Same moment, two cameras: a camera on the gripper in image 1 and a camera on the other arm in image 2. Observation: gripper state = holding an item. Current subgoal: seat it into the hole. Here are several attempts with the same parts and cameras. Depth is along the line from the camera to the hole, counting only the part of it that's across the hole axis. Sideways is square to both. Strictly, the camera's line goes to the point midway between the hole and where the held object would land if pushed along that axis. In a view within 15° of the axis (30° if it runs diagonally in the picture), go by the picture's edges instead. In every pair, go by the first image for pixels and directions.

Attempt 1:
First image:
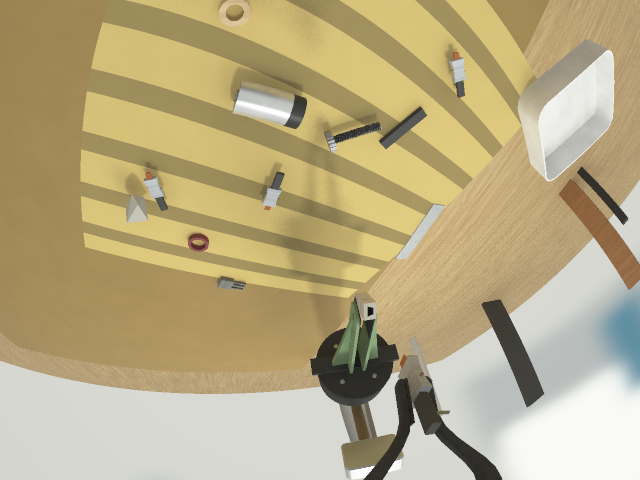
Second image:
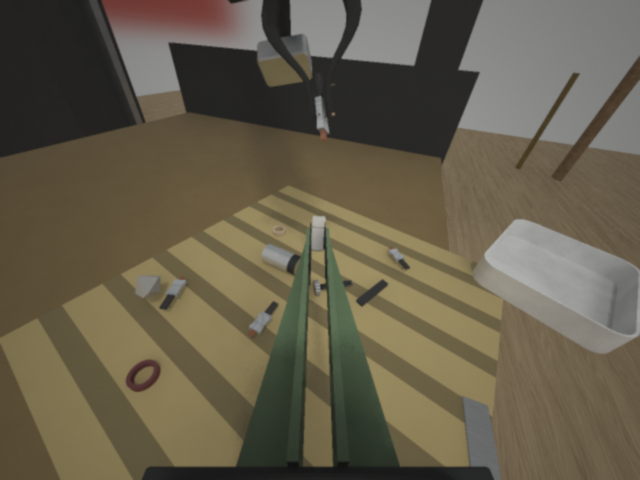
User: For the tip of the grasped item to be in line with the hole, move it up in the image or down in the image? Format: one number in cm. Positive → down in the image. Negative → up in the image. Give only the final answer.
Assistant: -0.41
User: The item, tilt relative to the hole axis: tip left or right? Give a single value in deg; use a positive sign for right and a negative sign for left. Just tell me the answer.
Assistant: 8
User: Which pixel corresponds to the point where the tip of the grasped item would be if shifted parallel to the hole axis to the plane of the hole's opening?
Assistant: [370, 317]

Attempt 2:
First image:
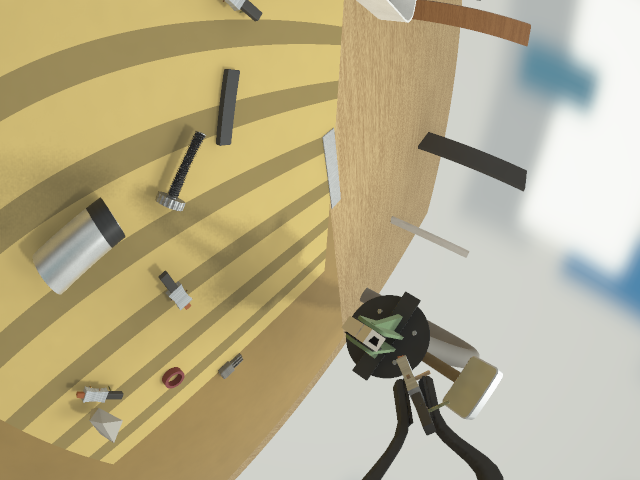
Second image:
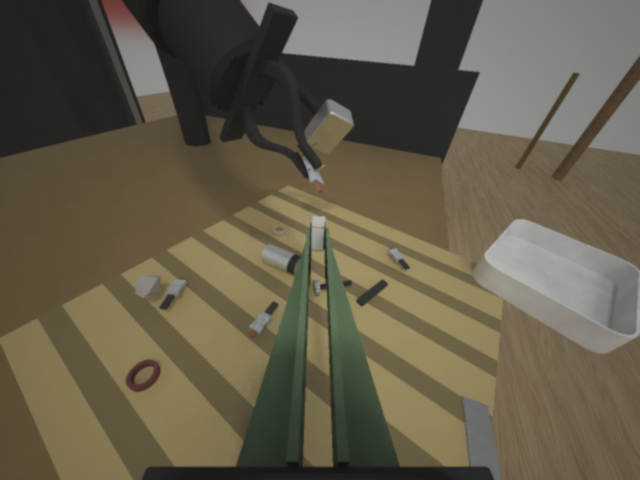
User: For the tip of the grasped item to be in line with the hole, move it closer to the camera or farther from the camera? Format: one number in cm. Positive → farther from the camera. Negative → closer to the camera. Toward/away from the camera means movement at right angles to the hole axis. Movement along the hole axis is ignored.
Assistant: -0.55
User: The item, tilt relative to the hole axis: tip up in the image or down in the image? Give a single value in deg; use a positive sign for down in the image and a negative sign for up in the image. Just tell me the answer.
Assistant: -22
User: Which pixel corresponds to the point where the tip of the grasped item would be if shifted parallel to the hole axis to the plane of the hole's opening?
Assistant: [380, 345]

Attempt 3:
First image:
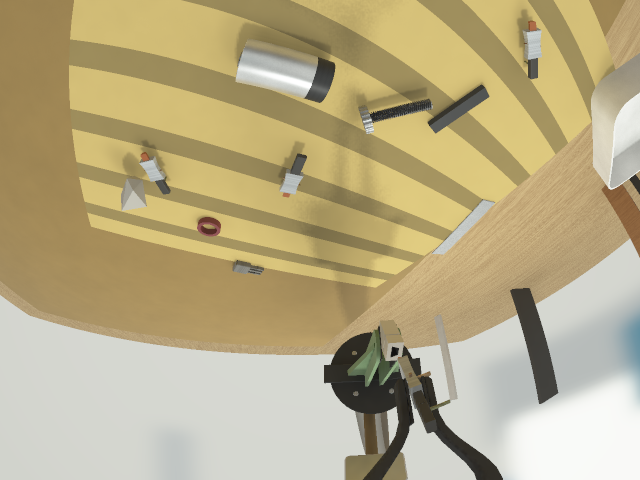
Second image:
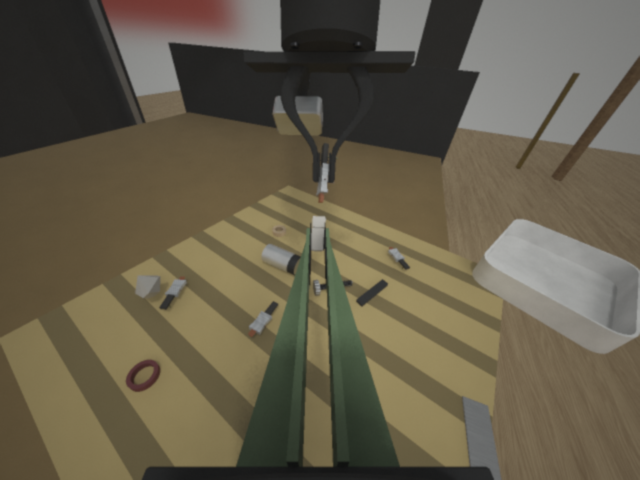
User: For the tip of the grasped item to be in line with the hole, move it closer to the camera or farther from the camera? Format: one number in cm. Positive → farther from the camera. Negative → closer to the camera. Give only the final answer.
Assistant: 0.34
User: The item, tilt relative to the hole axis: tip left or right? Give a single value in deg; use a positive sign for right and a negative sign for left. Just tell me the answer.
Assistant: -2
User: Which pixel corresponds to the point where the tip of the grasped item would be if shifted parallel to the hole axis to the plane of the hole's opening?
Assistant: [395, 346]

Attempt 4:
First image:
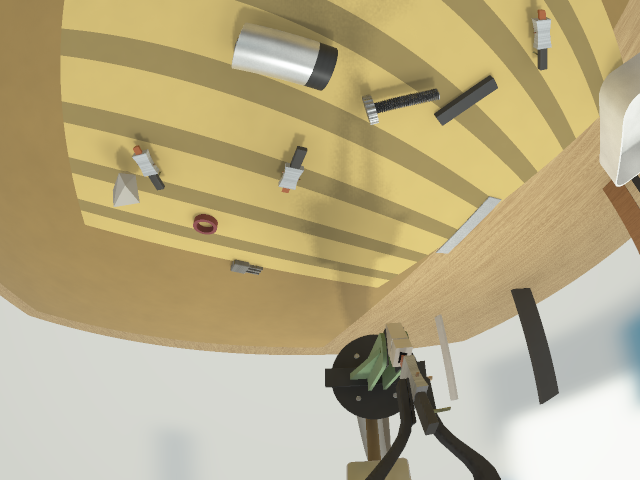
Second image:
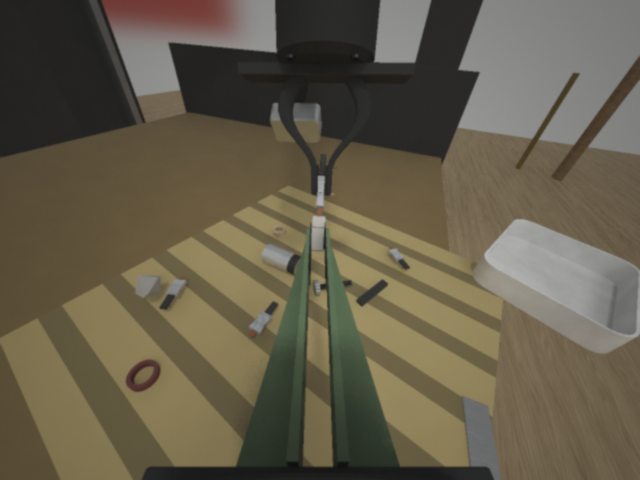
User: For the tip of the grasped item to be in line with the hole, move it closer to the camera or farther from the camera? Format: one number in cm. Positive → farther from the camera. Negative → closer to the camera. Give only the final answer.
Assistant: 0.00
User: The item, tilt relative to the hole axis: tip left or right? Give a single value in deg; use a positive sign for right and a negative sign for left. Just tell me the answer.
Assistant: 0
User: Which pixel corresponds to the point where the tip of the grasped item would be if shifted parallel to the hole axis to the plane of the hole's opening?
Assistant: [402, 357]

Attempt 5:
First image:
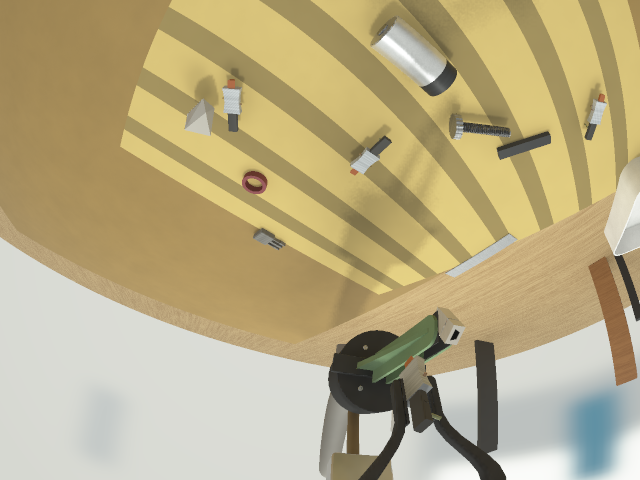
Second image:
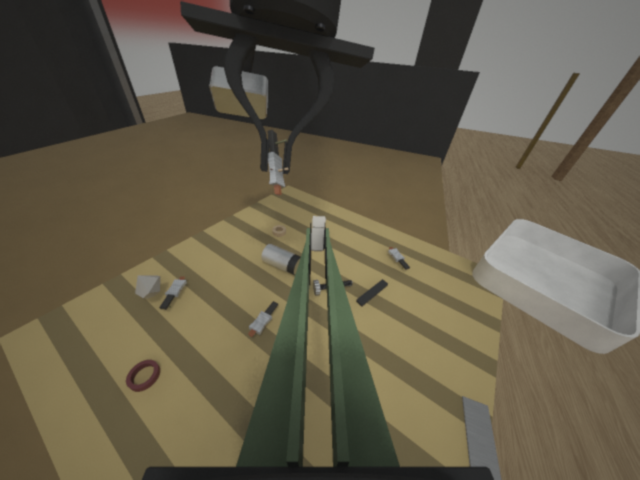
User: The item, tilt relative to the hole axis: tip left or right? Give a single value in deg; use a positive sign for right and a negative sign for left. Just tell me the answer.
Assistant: 6
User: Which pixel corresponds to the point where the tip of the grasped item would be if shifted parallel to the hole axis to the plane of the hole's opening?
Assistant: [403, 346]
